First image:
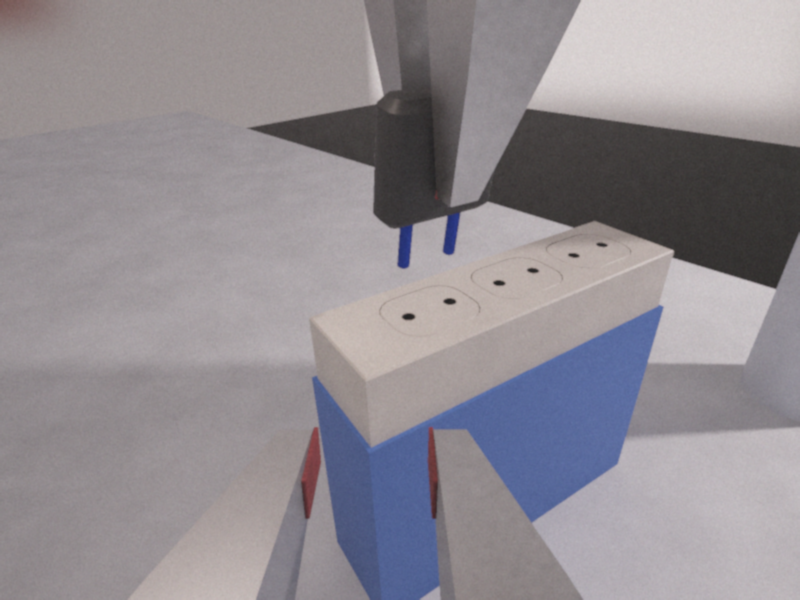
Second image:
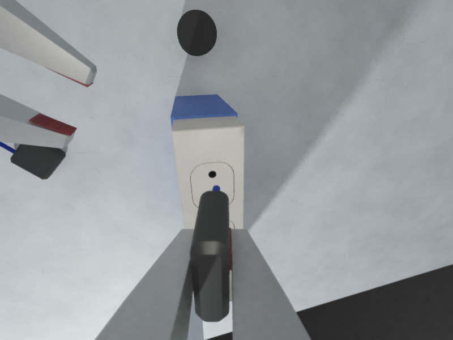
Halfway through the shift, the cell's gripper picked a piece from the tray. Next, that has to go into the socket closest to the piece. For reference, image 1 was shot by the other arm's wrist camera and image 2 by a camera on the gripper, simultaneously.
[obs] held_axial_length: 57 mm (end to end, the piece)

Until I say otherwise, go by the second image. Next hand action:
Swing the piece's rear end 10 degrees to the right, pivoting on its tip. Move the piece 0.002 m away from the viewer. Then guide it straight in.
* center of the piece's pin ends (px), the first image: (426, 259)
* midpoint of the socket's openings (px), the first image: (429, 308)
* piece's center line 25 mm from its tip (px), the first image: (433, 194)
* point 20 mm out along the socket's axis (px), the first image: (429, 261)
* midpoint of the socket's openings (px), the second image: (213, 187)
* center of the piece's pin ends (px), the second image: (216, 202)
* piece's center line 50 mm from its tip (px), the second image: (211, 274)
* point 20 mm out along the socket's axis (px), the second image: (217, 203)
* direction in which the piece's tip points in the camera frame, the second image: [0.00, -0.43, 0.90]
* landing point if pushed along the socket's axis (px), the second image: (212, 184)
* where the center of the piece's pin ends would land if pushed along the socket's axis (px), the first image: (426, 310)
